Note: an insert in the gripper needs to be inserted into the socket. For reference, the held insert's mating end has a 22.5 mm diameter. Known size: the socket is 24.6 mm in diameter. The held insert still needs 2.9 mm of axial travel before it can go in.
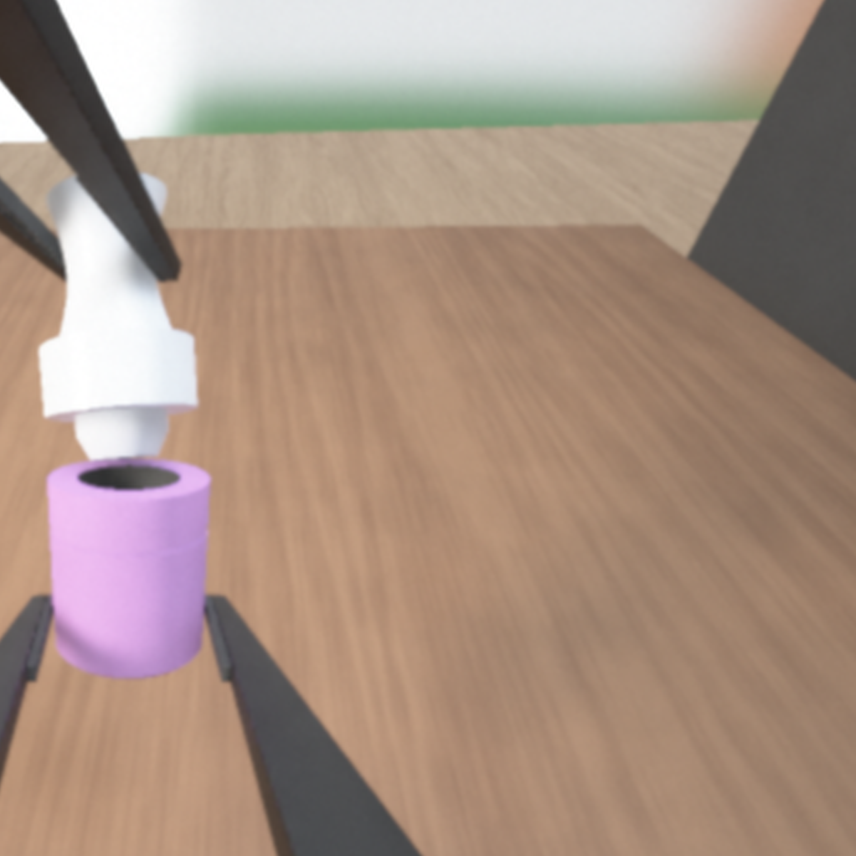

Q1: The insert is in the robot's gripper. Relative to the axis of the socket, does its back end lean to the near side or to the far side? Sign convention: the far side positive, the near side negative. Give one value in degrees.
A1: 15
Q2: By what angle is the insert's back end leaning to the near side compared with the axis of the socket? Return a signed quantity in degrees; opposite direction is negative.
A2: -15
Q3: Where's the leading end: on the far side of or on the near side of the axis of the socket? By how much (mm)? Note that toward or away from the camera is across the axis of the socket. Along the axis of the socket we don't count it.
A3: Unclear from this view: somewhere between 3 mm to the far side and 13 mm to the far side. I'd look again from closer, or from another side.
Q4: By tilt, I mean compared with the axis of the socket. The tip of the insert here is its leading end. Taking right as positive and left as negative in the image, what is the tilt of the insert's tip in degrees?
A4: 4°
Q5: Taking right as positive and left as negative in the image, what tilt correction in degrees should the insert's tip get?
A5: -4°
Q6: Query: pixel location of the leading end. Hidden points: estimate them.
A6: [124, 457]
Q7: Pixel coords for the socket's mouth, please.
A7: [129, 476]
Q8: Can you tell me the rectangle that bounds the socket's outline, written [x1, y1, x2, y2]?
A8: [76, 464, 181, 491]
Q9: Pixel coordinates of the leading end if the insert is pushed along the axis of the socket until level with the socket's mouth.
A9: [124, 469]
